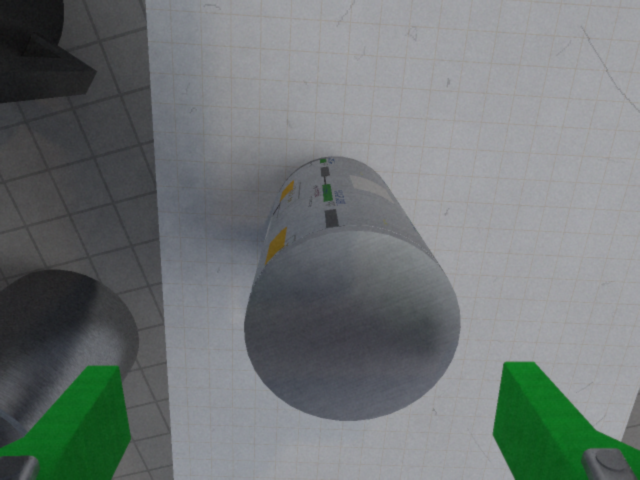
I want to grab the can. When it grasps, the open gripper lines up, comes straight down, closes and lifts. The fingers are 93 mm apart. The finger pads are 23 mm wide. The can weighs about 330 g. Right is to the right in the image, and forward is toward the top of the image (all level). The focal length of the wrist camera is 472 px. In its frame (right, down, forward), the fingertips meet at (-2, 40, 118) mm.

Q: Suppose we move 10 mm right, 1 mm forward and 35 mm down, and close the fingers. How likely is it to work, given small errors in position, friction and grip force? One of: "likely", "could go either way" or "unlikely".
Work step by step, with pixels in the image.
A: Open fingertips: (197, 328) and (488, 326)
Their height above the table: 115 mm
Way in: clear.
The fingers overlap it by 7 mm from their tips.
Width at the pads: 65 mm
Once gripped, the pads press on it head-on.
Weight: about 330 g
Center of mass: (340, 258), 2 mm horizontally from the middle of where it's gripped
The pads can hold that.
Answer: likely

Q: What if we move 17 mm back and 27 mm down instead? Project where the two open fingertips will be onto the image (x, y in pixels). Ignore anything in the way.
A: (164, 391) and (459, 388)

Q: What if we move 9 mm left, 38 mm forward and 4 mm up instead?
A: (52, 272) and (487, 269)
